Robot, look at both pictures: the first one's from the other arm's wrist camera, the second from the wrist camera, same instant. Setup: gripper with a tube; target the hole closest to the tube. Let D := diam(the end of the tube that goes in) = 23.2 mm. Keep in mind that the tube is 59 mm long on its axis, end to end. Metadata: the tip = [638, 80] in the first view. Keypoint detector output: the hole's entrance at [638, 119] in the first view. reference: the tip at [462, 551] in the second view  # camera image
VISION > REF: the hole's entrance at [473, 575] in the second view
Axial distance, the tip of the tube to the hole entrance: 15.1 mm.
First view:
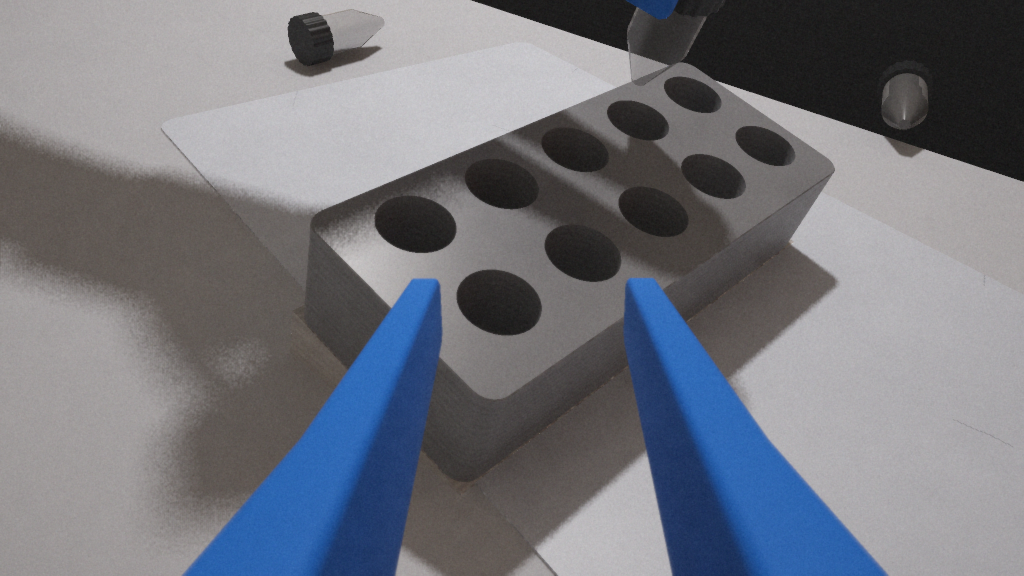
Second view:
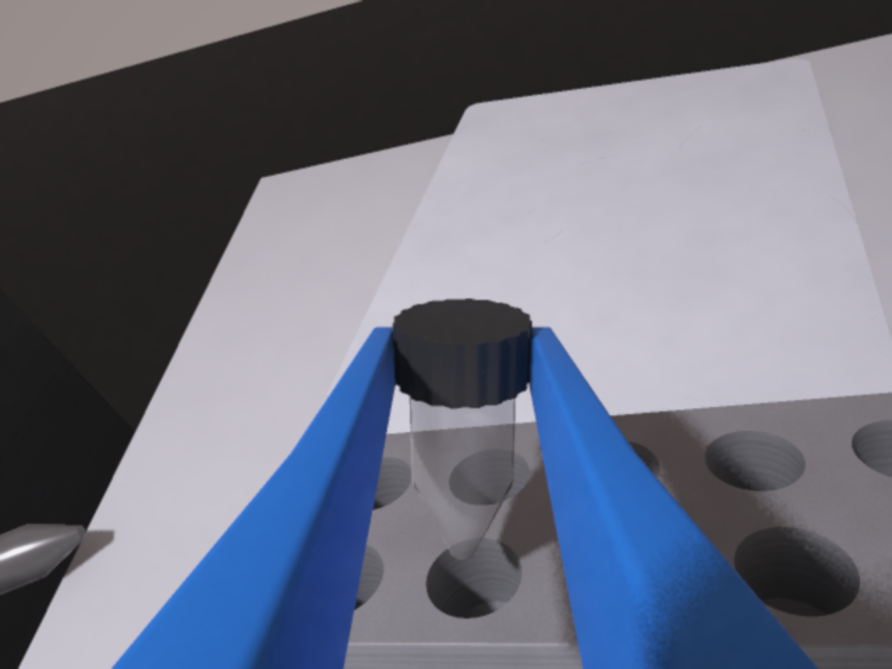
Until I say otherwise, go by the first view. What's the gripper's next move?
Swing the tube's rear end 3° left and 14° away from the camera, pivoting on its tip. Shift the tube 5.6 mm right and 1.5 mm towards the camera. Then slide it straight in.
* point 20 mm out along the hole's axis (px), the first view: [656, 76]
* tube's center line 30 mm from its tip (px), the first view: [667, 20]
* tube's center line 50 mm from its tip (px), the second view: [462, 359]
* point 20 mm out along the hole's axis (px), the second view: [456, 519]
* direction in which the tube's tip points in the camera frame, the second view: [0.01, 0.94, 0.35]
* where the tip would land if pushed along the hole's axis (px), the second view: [475, 594]
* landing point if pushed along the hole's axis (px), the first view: [625, 112]

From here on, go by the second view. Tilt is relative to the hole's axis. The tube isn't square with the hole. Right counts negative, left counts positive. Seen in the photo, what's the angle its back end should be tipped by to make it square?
13°

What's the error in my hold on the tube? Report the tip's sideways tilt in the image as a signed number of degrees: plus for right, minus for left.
-13°
